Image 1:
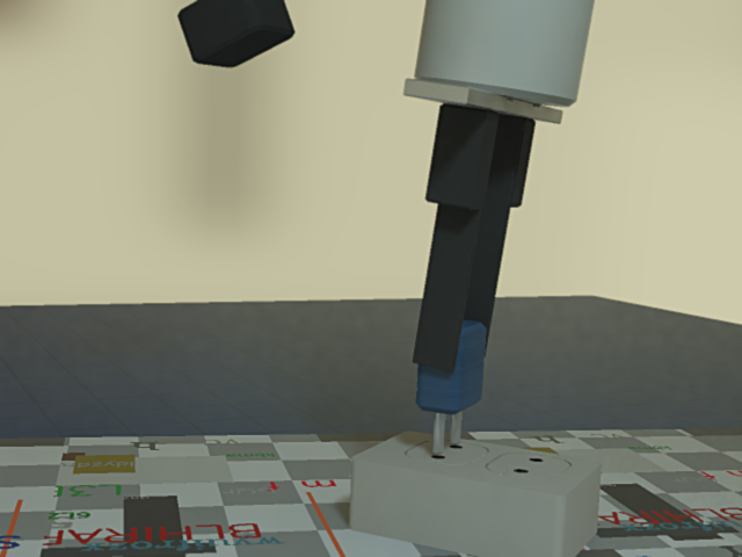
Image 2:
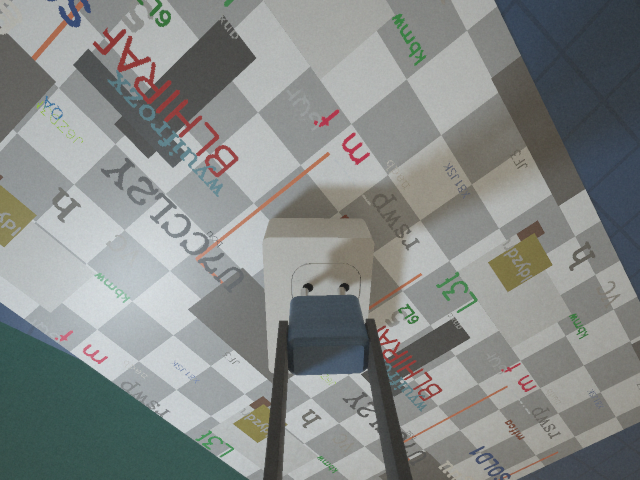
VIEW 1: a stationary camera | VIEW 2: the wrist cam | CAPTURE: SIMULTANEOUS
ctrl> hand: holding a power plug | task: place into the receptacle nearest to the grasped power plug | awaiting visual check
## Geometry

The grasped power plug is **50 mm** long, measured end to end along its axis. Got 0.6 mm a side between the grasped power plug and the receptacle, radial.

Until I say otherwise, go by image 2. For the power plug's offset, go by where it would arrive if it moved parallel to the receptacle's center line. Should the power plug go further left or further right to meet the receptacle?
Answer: right
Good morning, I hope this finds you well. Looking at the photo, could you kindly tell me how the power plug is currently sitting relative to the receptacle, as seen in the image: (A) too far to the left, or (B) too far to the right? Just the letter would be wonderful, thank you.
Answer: A
